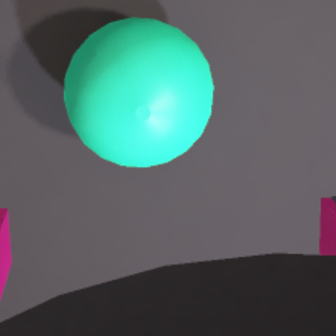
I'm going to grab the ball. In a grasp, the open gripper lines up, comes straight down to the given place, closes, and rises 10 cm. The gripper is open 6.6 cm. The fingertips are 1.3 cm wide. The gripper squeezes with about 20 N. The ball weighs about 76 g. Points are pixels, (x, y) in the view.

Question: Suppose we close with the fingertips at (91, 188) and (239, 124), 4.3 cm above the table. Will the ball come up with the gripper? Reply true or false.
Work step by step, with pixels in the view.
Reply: Way in: clear.
The fingers overlap it by 1.2 cm from their tips.
They meet a corner or a slope.
That's too steep for friction to hold.
Answer: false
